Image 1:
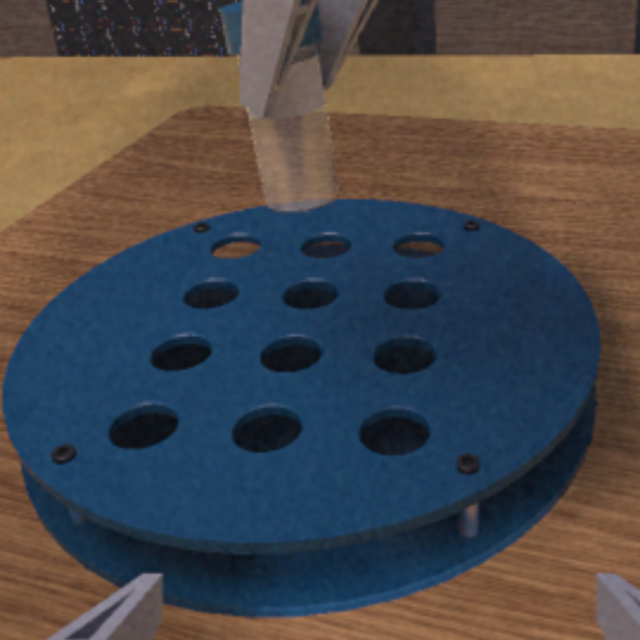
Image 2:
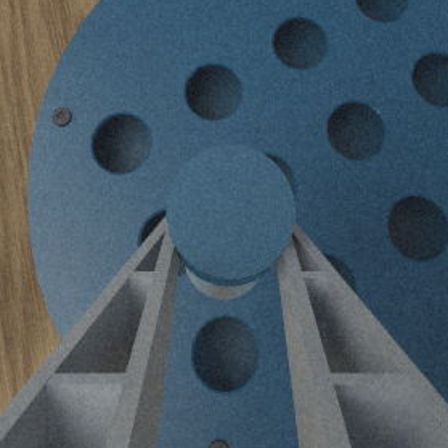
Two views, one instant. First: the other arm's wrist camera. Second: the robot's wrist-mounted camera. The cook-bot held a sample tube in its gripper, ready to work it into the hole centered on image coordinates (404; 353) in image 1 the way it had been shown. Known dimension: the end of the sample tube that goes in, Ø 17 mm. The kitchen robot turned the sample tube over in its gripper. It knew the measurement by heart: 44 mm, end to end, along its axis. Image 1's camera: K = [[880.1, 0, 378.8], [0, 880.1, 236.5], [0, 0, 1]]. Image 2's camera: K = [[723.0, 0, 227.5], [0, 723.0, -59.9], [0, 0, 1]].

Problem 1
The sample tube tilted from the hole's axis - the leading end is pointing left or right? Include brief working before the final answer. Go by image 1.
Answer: Leading end at (303, 201)
20 mm back along its center line: (288, 115)
If it were straight, that would be at (294, 117)
The difference has a component of 6.1 px left
At about 4.61 px/mm, that's 6.1 / 4.61 = 1.3 mm
Its rear end leans asin(1.3 / 20) = 4° that way, so its leading end points right
Final answer: Right

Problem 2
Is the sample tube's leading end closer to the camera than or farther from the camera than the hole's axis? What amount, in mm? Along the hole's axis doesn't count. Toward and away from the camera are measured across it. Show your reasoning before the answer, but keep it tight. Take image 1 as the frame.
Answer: Leading end at (303, 201), hole at (404, 353)
Gap along the axis ≈ 56.9 mm
Pushed straight in, it lands at (324, 401)
Its miss has a component of 40.5 px closer to the camera
Scale that way ≈ 2.26 px/mm
Offset = 40.5 / 2.26 = 17.9 mm
Final answer: Closer, 17.9 mm
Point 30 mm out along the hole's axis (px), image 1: (399, 258)
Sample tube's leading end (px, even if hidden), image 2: (224, 255)
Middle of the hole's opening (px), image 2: (325, 288)
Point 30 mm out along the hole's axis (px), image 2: (341, 287)
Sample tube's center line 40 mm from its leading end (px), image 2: (230, 214)
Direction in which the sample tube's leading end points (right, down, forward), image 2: [-0.03, 0.53, 0.85]
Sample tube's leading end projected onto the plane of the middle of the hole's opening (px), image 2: (225, 265)
